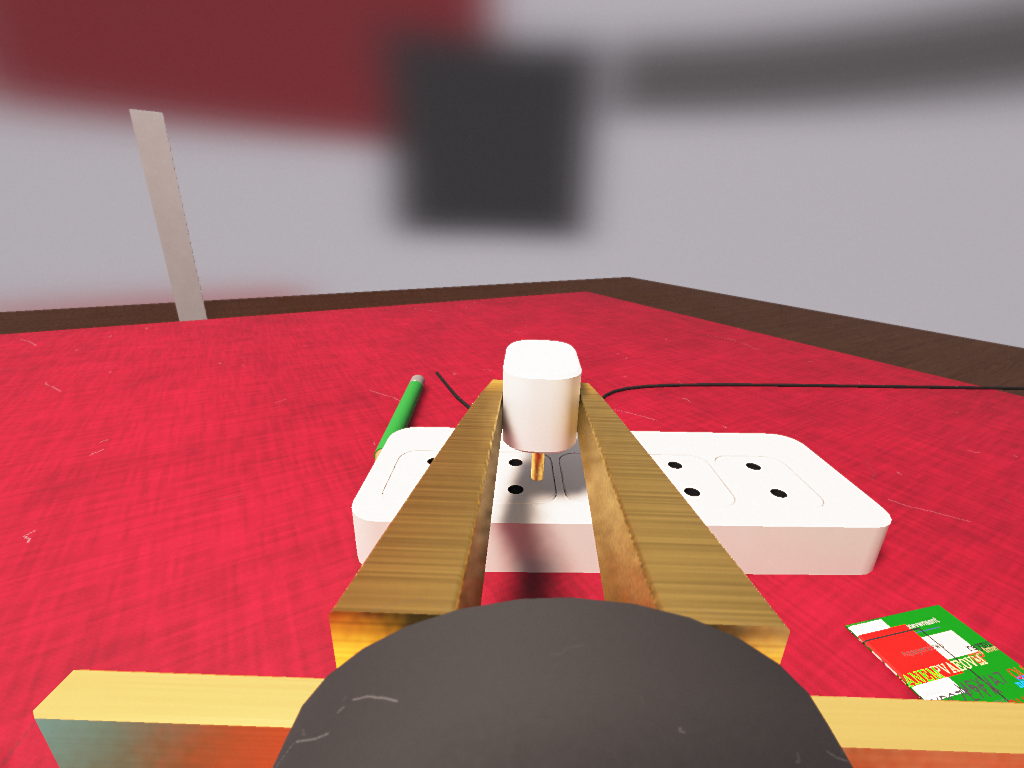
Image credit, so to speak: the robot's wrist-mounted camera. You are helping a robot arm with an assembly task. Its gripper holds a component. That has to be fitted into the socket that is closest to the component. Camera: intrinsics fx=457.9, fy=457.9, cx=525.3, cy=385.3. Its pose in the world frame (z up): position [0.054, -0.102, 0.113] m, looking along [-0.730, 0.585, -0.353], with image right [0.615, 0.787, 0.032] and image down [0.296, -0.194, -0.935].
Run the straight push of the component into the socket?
No. Twist the component 2.1° anticlockwise, as seen from its rear end. Move the component 7.8 mm to the left and 3.0 mm further from the camera. Then guide it straight in.

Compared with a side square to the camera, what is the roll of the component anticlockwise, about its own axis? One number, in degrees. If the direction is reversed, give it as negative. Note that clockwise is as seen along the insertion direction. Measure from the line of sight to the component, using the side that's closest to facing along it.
1.9

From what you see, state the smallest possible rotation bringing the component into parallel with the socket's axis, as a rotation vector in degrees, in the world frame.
[0, 0, 0]

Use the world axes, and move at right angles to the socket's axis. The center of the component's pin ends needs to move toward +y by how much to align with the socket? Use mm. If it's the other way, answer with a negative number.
-4.2

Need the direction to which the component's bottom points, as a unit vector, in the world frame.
[0.00, 0.00, -1.00]
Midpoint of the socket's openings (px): (515, 475)
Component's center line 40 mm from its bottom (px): (541, 360)
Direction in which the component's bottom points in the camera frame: [-0.03, 0.94, 0.35]
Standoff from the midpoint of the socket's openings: 6.8 mm
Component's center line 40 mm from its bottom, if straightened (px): (541, 360)
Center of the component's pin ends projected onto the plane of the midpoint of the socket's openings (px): (536, 480)
